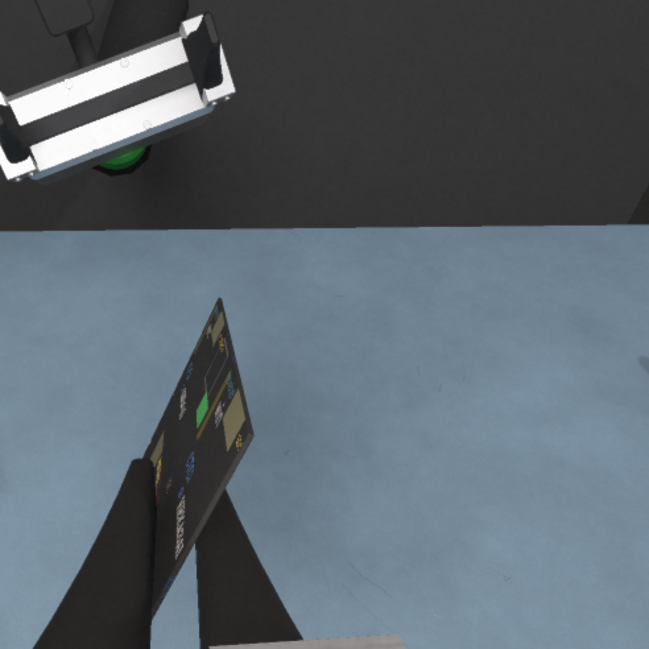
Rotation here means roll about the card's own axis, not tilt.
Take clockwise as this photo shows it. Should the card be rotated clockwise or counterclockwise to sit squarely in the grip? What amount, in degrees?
counterclockwise, 26°
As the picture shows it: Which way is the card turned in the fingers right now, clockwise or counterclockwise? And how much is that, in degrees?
clockwise, 26°
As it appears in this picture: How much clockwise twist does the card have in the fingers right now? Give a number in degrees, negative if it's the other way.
26
